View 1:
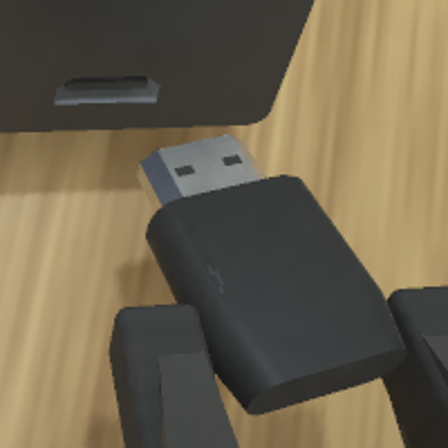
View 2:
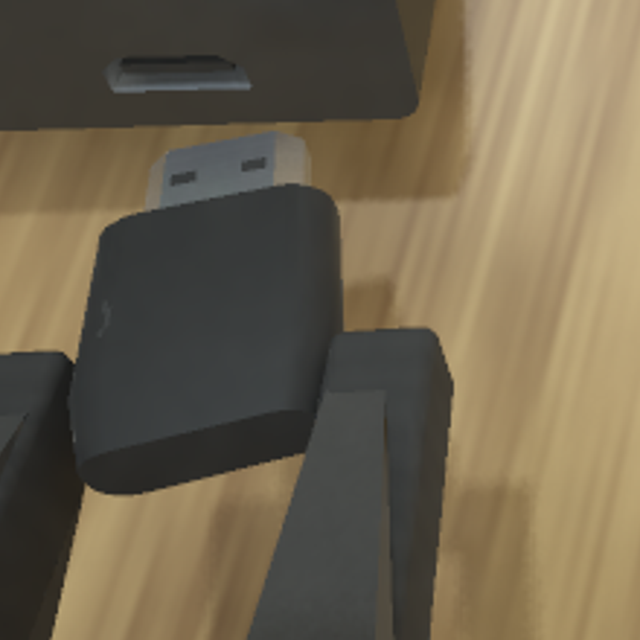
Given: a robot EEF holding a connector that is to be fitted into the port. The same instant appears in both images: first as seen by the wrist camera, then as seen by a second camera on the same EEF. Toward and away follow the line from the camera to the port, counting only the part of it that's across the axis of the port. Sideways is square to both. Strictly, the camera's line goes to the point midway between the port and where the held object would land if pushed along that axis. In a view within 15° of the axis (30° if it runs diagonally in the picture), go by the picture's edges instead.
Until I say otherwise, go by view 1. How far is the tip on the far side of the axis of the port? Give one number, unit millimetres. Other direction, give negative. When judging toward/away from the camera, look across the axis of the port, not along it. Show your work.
View 1: tip at [190, 152], port at [107, 90]
View 2: tip at [229, 154], port at [175, 73]
Let g be the gap along the axis, d the offset away from view 1's camera, and s the offset to the right in view 1
s ≈ 8.1 mm
In view 1 it looks 10.0 mm out along the axis: 0.7 g + 0.71 d - 0.04 s = 10.0
In view 2 it looks 7.2 mm across the axis (right is positive): 0.79 d + 0.61 s = 7.2
Solving: g = 11.8 mm, d = 2.9 mm
So: +2.9
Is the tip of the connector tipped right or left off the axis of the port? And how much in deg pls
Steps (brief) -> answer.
Tip at [190, 152]
30 mm back along its center line: [321, 373]
If it were straight, that would be at [263, 384]
The difference has a component of 60.3 px right
At about 10.63 px/mm, that's 60.3 / 10.63 = 5.7 mm
Its rear end leans asin(5.7 / 30) = 11° that way, so its tip points left
So: Left, 11 degrees
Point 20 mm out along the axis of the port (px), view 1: [134, 207]
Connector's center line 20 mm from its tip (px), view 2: [216, 328]
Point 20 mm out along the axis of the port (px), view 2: [108, 225]
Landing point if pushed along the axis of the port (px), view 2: [258, 70]
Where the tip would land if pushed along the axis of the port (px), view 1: [169, 87]
